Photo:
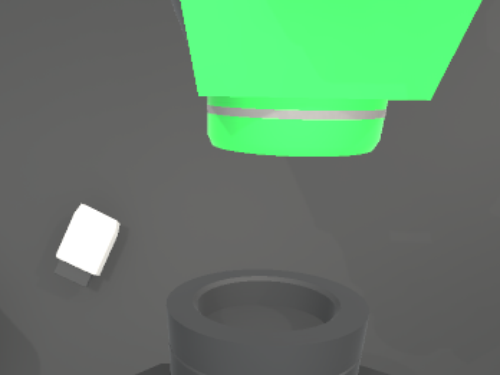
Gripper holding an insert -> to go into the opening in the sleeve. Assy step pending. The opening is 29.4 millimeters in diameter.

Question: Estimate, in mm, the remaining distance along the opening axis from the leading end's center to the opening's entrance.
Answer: 29.7 mm

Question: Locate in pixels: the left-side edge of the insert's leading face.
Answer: [213, 142]

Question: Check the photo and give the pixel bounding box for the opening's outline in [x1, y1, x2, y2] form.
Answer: [197, 277, 335, 328]

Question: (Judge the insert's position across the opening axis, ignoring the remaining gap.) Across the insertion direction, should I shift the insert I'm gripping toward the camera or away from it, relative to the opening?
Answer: I should shift it away from the camera.

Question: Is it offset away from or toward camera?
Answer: Toward

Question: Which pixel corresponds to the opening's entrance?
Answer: [265, 299]

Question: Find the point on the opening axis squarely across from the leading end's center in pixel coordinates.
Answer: [274, 144]

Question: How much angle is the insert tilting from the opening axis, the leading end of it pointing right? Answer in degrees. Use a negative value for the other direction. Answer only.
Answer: -2

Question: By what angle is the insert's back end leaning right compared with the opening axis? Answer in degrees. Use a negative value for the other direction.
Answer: 2

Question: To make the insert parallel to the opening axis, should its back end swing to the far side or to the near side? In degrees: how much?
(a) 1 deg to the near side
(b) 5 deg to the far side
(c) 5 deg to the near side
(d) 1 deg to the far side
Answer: b

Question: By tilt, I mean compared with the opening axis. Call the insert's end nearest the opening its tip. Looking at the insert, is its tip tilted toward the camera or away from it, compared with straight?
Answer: away

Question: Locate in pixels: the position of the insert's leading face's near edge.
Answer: [291, 156]

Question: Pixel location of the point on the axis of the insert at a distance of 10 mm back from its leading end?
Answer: [297, 74]

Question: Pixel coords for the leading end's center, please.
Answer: [290, 144]

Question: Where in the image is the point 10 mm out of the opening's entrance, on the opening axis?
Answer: [268, 253]
